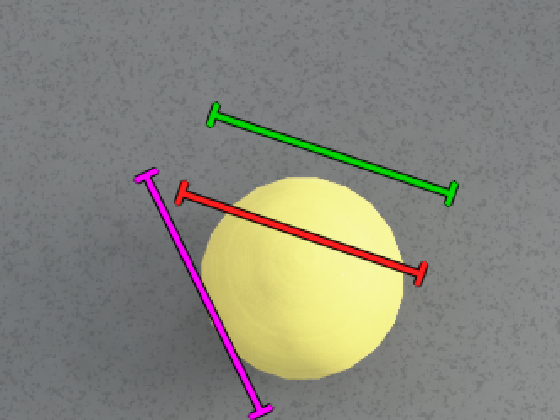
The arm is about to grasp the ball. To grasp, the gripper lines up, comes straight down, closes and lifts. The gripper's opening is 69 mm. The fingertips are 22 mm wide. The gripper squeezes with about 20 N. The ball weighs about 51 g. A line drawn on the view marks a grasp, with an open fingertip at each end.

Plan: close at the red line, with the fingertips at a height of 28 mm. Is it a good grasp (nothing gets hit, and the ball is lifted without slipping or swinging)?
Yes.
